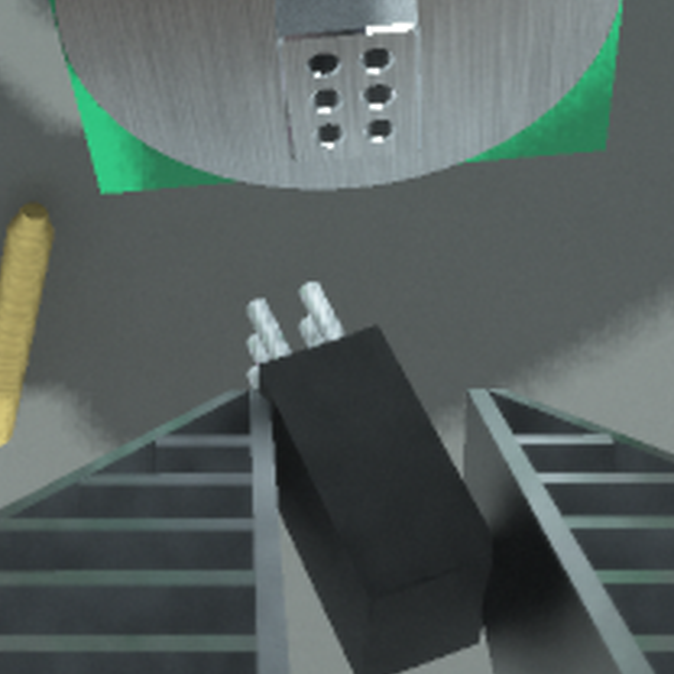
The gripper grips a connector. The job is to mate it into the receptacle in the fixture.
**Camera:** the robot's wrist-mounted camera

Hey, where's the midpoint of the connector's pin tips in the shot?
[282, 331]

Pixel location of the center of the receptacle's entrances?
[352, 99]

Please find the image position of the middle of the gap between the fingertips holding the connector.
[366, 452]

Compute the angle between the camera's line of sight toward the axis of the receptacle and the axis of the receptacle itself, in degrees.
47.7

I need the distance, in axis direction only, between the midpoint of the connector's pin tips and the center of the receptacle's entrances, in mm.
25.5

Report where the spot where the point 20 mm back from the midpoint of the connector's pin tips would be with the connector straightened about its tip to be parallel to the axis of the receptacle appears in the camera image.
[291, 527]

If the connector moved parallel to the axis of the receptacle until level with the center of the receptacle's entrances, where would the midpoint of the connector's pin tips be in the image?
[272, 122]

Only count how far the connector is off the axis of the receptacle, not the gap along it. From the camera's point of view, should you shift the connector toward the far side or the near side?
The near side

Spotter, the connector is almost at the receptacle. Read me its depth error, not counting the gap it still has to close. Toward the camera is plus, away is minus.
-2.5 mm

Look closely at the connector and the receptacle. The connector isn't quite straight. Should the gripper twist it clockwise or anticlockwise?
anticlockwise

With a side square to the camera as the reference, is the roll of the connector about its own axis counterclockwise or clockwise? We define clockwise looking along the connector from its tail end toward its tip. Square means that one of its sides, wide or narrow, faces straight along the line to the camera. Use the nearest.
Clockwise

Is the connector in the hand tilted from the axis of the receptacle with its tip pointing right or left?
Left

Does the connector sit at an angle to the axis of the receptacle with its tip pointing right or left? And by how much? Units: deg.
20.0° left
